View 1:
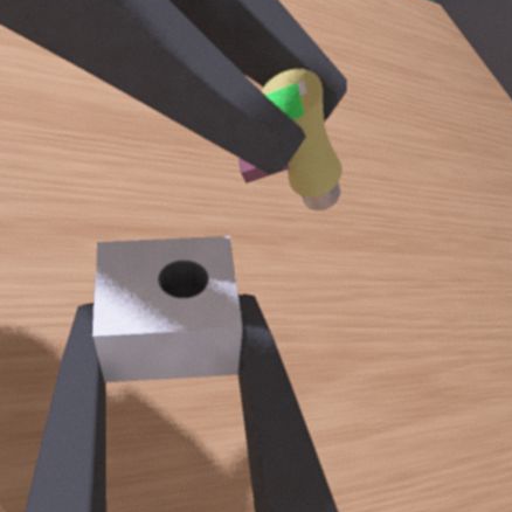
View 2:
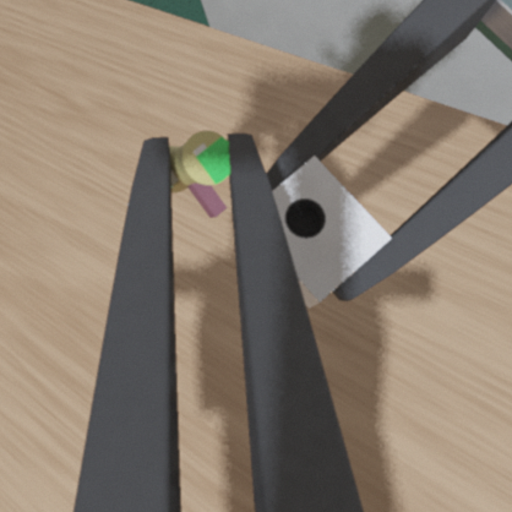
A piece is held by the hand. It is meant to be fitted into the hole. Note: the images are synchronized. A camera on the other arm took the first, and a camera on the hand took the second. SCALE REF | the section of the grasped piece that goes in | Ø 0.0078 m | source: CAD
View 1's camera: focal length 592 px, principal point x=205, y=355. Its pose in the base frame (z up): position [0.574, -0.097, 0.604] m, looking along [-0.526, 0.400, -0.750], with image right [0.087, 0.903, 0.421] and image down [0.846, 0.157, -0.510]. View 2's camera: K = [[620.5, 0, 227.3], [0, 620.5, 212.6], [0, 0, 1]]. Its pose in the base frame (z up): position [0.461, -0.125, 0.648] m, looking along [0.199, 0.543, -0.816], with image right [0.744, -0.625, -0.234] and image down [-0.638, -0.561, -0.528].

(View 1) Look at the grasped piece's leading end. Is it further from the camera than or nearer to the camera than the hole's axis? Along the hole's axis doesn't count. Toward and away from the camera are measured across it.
further

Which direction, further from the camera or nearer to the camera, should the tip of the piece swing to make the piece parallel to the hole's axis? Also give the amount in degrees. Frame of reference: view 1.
14.9° nearer

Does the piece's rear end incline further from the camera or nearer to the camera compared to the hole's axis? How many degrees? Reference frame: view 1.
14.9° nearer

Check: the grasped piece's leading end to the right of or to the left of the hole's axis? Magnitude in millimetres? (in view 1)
25.1 mm right

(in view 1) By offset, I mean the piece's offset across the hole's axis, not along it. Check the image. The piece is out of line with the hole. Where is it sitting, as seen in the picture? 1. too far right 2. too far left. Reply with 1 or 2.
1
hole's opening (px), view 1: x=183, y=278
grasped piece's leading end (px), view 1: x=321, y=195
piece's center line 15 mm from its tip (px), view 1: x=306, y=147
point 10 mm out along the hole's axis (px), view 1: x=182, y=240
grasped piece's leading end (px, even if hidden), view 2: x=163, y=172
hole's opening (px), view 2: x=305, y=218
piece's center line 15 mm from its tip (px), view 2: x=185, y=165
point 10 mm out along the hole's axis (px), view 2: x=311, y=207
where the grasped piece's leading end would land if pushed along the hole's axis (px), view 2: x=164, y=175
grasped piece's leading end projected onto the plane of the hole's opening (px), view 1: x=319, y=204
